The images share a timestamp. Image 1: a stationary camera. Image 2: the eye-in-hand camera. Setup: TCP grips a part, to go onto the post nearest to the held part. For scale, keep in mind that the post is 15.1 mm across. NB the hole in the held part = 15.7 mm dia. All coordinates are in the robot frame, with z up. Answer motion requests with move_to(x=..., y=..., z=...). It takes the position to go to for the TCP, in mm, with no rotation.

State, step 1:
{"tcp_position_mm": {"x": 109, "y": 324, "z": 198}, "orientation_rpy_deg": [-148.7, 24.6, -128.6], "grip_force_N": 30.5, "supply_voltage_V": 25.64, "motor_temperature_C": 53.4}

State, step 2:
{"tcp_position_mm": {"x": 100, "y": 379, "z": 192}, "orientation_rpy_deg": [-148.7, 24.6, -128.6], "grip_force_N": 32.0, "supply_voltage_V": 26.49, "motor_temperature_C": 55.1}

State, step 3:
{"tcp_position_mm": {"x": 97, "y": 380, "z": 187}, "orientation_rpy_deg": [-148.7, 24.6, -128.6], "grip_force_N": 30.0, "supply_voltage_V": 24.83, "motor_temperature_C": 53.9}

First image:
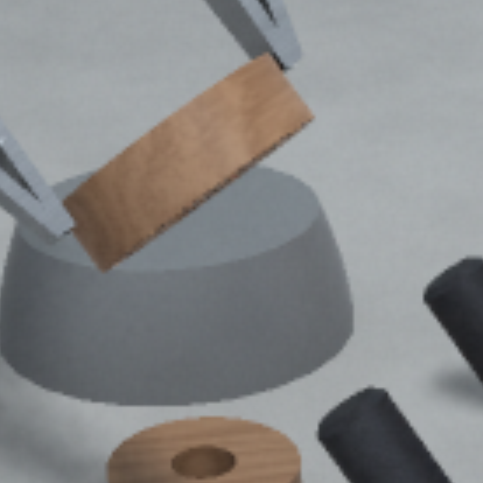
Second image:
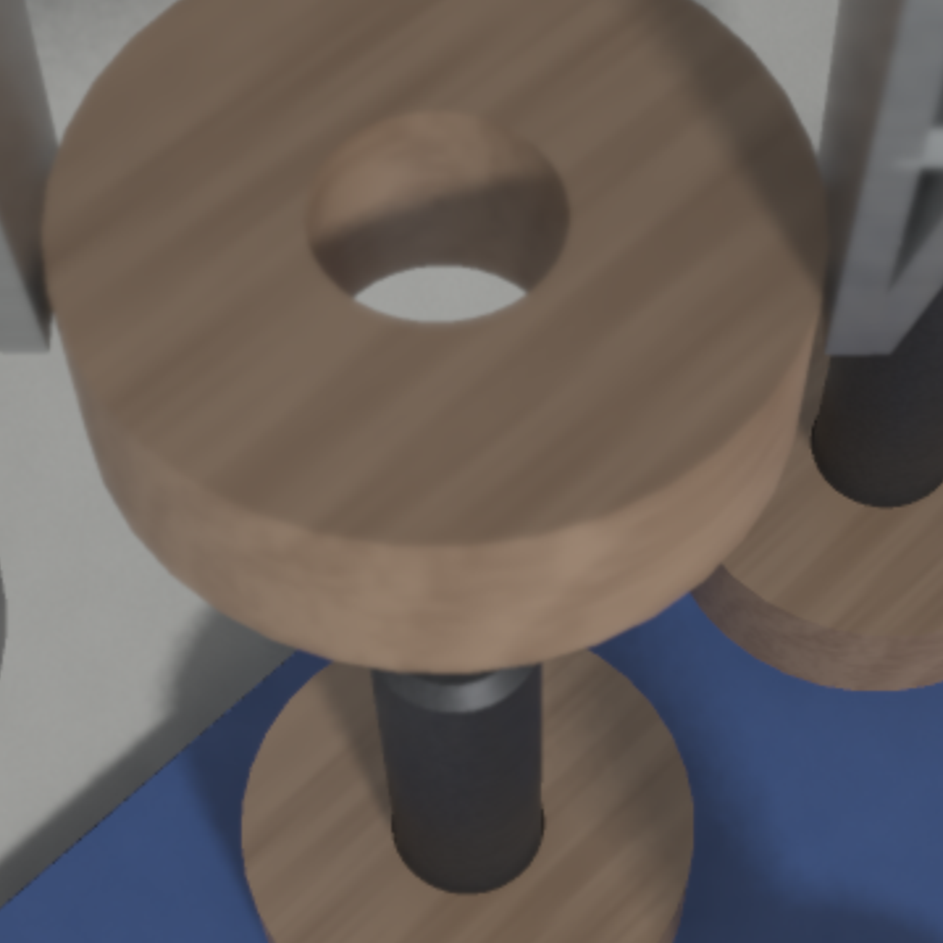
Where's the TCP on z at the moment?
187 mm
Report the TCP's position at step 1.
{"x": 109, "y": 324, "z": 198}
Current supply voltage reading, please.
24.83 V
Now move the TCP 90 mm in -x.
move_to(x=7, y=380, z=187)
